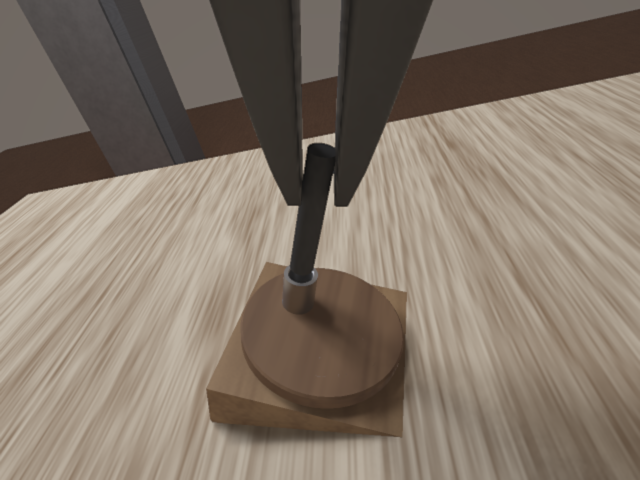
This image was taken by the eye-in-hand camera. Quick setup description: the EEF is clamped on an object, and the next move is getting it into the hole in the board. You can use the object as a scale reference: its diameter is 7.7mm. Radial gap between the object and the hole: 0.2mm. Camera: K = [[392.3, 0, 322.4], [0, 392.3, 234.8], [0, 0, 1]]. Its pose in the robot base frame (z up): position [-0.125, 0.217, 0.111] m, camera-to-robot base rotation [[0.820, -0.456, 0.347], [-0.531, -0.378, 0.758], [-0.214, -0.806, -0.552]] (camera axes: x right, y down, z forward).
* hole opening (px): (301, 273)
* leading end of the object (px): (301, 266)
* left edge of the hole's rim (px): (288, 272)
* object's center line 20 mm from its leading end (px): (310, 216)
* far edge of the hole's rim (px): (301, 265)
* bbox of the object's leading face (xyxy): [289, 258, 313, 275]
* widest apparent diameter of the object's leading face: 24 px
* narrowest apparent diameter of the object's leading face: 17 px
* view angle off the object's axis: 45 degrees
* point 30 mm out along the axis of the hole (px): (309, 196)
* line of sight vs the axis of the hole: 46 degrees
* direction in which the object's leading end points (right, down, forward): [-0.16, 0.75, 0.64]
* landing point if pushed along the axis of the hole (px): (300, 278)
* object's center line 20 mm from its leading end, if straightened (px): (307, 214)
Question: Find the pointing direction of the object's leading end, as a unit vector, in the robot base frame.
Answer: [-0.25, 0.28, -0.93]
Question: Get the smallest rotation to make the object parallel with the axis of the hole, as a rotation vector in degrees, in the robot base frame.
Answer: [-3, -1, 1]
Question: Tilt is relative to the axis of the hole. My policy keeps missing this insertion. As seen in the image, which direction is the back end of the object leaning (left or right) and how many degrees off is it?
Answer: Right, 3 degrees
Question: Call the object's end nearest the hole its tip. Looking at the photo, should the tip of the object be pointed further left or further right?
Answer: It should be pointed further right.
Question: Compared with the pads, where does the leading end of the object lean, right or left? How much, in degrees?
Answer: left, 8 degrees
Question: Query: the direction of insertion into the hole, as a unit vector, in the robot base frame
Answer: [-0.23, 0.23, -0.95]
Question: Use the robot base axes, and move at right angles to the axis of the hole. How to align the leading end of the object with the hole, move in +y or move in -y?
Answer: +y
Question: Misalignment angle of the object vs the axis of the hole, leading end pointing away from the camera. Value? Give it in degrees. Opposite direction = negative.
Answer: 2
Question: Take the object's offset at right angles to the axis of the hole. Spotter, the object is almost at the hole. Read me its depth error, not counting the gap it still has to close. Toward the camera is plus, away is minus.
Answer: +2.4 mm
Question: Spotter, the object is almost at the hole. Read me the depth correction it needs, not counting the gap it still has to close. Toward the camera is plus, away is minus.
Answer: -2.4 mm
